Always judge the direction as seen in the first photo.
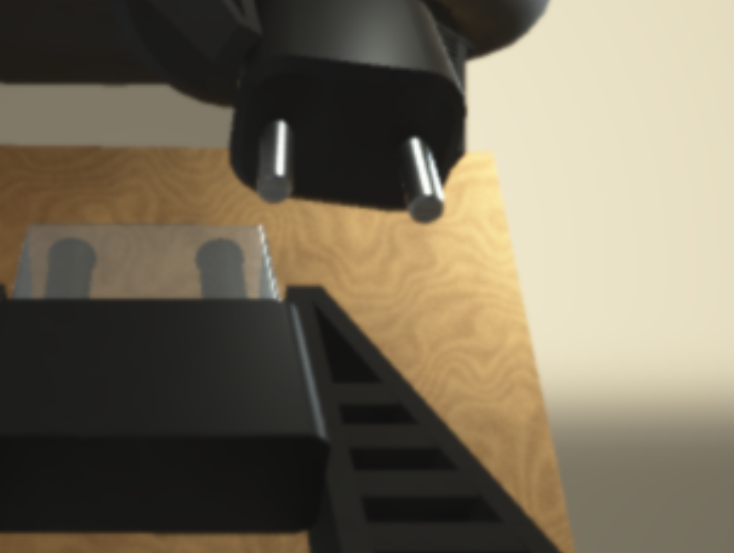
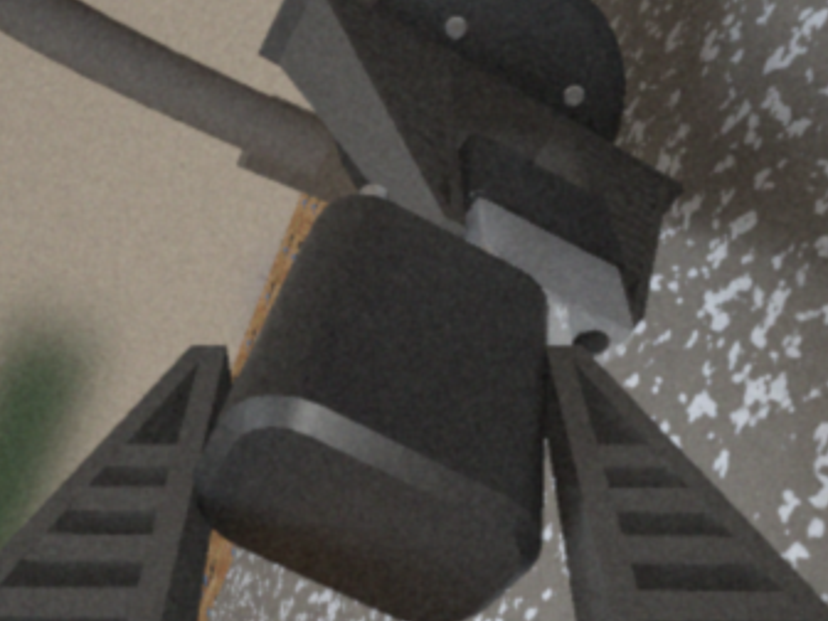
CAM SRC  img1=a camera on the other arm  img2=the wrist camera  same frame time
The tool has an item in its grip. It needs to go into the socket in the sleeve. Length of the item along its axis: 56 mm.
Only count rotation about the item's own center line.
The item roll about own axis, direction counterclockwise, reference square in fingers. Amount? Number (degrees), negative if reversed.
27
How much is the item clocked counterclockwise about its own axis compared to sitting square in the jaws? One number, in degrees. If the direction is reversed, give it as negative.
27
